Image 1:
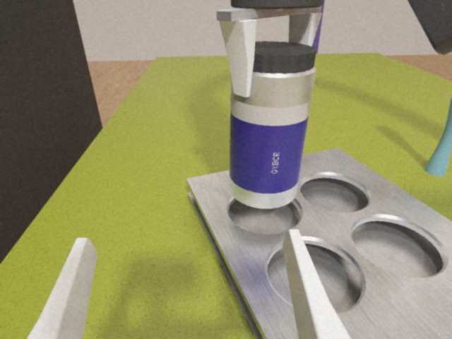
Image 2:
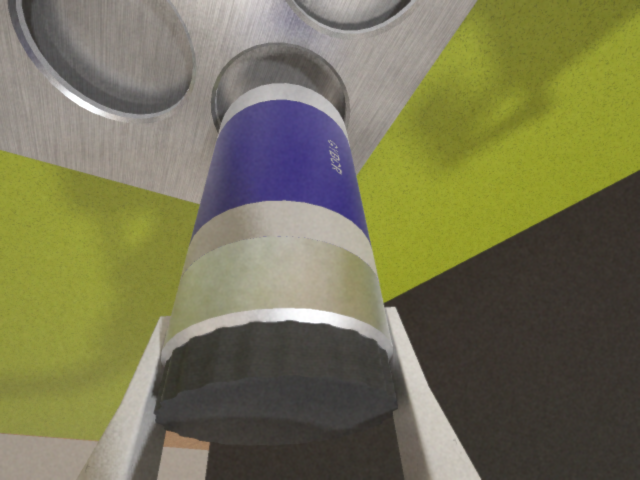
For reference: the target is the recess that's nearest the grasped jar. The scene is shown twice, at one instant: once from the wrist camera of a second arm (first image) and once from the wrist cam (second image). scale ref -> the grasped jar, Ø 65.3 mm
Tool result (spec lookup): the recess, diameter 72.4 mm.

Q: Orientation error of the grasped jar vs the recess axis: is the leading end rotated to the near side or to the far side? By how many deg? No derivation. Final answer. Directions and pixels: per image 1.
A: 0°

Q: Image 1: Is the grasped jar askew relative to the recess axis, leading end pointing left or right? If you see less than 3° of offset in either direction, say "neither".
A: neither

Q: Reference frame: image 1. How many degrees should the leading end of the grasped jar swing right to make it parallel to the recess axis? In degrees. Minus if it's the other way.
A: 1

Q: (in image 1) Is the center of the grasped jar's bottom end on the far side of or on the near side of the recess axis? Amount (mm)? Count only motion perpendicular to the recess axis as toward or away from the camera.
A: Far side, 0.6 mm

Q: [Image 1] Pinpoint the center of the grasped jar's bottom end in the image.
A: (262, 189)

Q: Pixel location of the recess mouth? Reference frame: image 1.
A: (264, 208)

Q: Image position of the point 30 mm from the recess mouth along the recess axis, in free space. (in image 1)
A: (266, 183)

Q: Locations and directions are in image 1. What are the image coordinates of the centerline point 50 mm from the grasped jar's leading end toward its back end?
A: (266, 142)

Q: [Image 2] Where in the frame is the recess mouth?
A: (282, 117)

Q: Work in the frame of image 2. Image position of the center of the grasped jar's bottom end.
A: (284, 144)

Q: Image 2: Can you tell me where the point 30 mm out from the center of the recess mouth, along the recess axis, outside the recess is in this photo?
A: (281, 148)

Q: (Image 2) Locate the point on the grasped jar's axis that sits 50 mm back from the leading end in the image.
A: (283, 211)

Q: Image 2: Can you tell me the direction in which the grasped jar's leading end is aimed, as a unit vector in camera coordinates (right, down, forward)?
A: [-0.06, -0.74, 0.67]

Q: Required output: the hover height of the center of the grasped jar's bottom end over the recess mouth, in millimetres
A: 22.6 mm

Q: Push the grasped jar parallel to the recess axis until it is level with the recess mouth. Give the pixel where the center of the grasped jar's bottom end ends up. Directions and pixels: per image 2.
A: (284, 122)

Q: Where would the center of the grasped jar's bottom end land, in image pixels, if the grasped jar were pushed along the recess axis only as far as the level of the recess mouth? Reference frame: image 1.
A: (261, 207)
